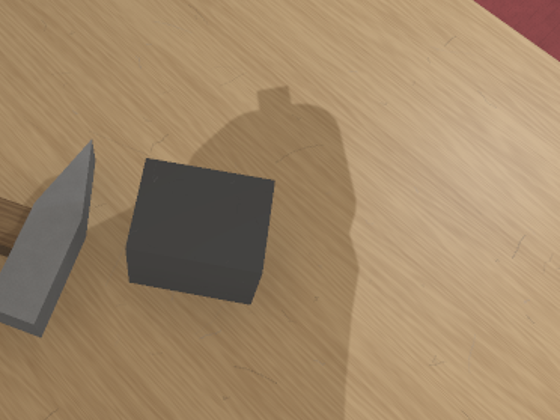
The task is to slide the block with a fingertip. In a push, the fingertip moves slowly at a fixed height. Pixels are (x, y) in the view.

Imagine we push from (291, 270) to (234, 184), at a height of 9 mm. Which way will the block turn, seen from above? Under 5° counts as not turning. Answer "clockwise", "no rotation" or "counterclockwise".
counterclockwise
